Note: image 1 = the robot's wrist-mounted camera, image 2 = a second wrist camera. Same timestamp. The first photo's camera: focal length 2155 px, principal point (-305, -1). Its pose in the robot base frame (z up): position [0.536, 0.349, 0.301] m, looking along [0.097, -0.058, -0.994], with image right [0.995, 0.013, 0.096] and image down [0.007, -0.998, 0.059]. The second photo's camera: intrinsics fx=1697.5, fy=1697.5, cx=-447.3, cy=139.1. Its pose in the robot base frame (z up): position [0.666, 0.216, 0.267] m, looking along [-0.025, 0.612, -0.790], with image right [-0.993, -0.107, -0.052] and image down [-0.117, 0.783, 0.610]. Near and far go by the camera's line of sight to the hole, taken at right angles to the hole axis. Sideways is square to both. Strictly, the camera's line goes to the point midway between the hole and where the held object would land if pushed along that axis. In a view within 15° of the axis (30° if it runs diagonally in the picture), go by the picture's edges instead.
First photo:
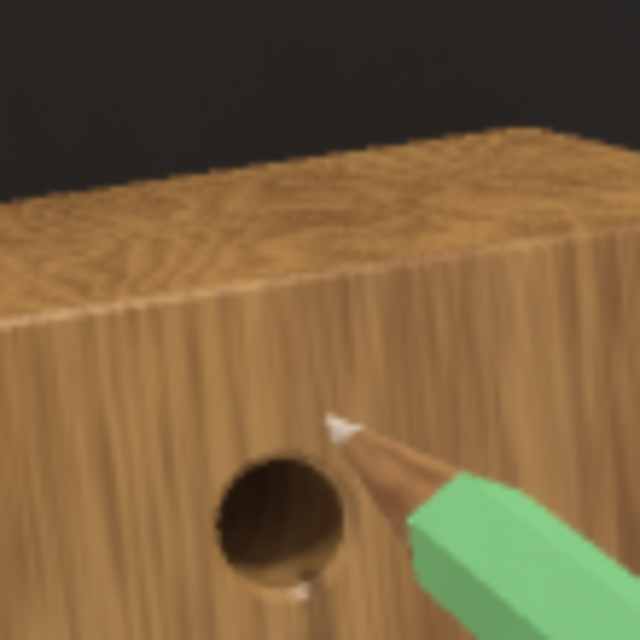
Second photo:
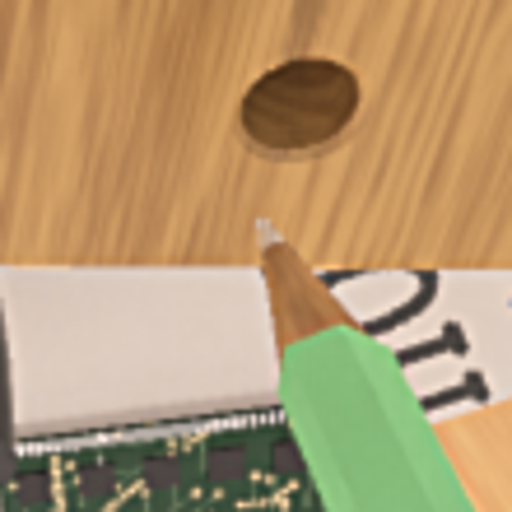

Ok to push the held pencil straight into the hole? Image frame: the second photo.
Not yet. Tilt the held pencil's rear end 6° further from the camera, pivoting on its leading end. Move the held pencil 7 mm to the right and 6 mm nearer to the camera. Then guide it straight in.
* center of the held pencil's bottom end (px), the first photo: (329, 421)
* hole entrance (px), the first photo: (284, 527)
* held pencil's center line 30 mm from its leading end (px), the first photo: (541, 596)
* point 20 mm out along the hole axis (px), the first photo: (393, 617)
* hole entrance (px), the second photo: (302, 110)
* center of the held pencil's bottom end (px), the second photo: (261, 221)
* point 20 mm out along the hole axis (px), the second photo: (377, 262)
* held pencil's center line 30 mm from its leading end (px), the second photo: (369, 446)
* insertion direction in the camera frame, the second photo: [0.05, -0.61, 0.79]
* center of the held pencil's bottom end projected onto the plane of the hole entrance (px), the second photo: (248, 189)
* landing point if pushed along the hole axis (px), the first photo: (307, 406)
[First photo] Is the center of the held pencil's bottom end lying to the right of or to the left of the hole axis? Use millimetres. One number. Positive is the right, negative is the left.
2
